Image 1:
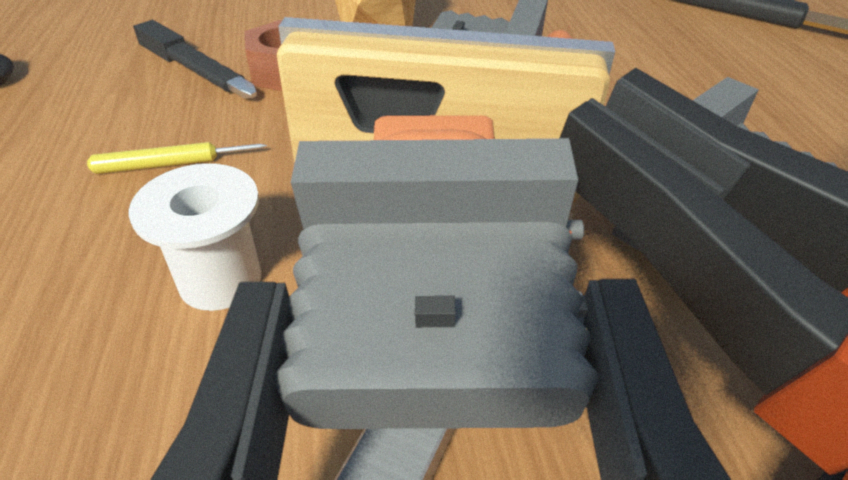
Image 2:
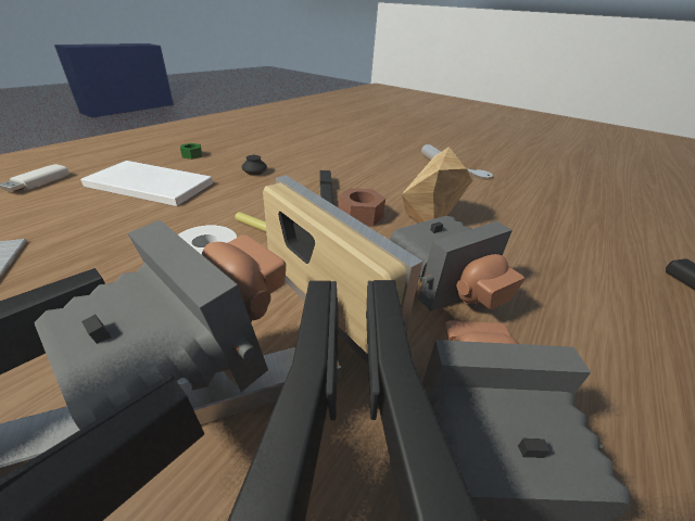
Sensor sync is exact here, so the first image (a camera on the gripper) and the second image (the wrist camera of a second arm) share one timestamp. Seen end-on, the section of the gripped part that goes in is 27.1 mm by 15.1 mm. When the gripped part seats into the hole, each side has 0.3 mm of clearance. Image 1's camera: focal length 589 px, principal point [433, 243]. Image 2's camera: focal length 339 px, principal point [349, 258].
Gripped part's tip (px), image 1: [434, 139]
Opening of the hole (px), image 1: [389, 107]
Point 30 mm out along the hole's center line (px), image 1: [369, 174]
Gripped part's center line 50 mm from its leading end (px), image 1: [435, 321]
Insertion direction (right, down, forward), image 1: [0.11, -0.69, 0.72]
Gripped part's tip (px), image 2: [267, 261]
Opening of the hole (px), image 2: [296, 239]
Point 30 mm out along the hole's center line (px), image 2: [232, 262]
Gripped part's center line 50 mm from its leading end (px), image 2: [132, 342]
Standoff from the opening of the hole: 21.5 mm
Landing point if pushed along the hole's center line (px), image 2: [314, 243]
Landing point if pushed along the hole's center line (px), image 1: [442, 93]

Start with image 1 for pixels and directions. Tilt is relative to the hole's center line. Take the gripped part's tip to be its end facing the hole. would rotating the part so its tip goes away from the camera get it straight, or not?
yes

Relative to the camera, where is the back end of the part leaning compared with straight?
Away from the camera

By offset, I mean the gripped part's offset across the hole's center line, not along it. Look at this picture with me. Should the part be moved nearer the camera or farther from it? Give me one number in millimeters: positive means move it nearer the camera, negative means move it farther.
-8.2 mm

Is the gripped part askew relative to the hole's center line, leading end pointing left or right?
Left

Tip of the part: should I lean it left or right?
Right.

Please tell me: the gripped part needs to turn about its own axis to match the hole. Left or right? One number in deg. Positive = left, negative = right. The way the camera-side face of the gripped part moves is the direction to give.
-2

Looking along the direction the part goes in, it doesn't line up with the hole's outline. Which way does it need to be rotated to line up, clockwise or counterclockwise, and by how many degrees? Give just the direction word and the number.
clockwise 2

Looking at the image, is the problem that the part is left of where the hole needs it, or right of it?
It's right of it.

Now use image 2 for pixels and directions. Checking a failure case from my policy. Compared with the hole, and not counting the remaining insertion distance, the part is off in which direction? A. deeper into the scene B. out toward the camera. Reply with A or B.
B

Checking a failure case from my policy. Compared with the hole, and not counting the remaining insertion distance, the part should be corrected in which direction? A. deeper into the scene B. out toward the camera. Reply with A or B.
A

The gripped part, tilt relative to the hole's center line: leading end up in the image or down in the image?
Up

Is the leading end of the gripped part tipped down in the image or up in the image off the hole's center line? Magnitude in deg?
Up, 10 degrees
